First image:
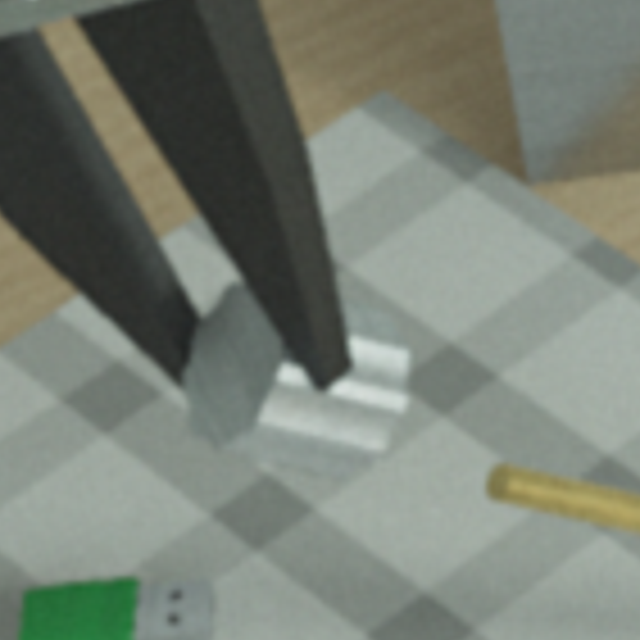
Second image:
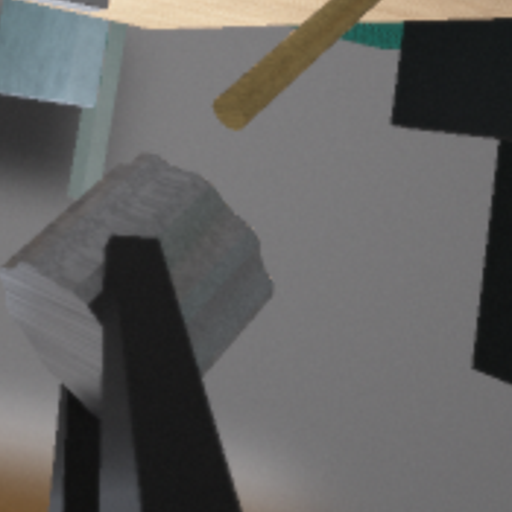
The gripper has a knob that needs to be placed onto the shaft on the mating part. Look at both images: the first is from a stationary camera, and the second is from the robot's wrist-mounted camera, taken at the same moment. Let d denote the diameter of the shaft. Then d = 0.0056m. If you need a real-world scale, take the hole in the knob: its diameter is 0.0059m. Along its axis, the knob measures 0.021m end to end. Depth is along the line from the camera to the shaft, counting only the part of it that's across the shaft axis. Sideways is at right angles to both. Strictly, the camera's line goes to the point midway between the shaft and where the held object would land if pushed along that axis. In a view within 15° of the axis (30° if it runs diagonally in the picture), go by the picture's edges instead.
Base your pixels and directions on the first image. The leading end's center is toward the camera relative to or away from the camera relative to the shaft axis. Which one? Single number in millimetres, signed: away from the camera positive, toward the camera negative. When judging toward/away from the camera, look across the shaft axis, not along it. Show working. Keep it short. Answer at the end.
The first image: leading end at (359, 394), shaft at (497, 481)
The second image: leading end at (189, 233), shaft at (228, 113)
Let g be the gap along the axis, d the offset away from the first image's camera, and s the offset downward in the first image
s ≈ -7.4 mm
In the first image it looks 21.3 mm out along the axis: 0.82 g + 0.57 d = 21.3
In the second image it looks 13.4 mm out along the axis: 0.81 g - 0.59 d - 0.01 s = 13.4
Solving: g = 21.3 mm, d = 6.7 mm
Final answer: 6.7

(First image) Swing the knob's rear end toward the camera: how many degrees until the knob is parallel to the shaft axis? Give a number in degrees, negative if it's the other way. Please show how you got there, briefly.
If it were straight, the knob would be seen about 57° from end-on
It's seen about 57° from end-on
Its rear end leans 57 - 57 = 0°
Final answer: 0

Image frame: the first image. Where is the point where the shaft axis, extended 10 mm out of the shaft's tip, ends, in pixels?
(439, 468)

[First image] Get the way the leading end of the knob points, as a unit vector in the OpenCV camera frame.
[0.71, 0.24, 0.67]

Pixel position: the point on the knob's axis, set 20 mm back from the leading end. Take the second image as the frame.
(77, 346)

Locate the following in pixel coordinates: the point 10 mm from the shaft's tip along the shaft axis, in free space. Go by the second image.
(184, 153)

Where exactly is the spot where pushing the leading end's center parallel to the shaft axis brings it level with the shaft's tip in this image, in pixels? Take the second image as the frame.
(288, 136)

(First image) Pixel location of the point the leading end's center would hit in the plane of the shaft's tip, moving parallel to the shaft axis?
(484, 424)
